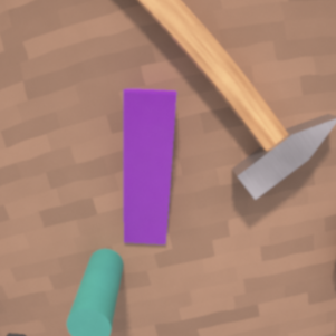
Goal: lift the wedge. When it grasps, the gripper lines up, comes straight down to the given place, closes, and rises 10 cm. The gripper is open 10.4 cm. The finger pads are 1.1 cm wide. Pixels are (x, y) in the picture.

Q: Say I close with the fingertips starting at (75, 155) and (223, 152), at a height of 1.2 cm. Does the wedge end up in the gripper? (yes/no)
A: yes
